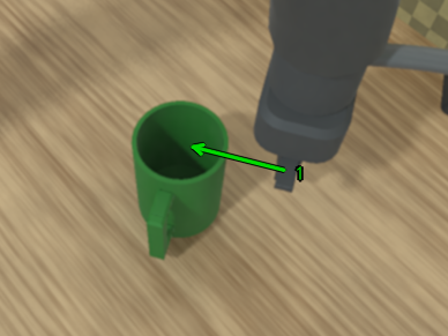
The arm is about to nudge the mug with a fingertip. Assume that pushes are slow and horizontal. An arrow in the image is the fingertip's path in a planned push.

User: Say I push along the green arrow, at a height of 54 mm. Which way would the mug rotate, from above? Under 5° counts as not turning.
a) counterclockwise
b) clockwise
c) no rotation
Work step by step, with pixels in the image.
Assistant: The push goes from [283, 170] to [193, 147].
In the image, it goes mostly left.
The center of mass is at [177, 183]. Projected to the push's height, it's at [177, 176].
The push's line passes above the center of mass.
Pushing left, above the center of mass, turns it counterclockwise.
Answer: a
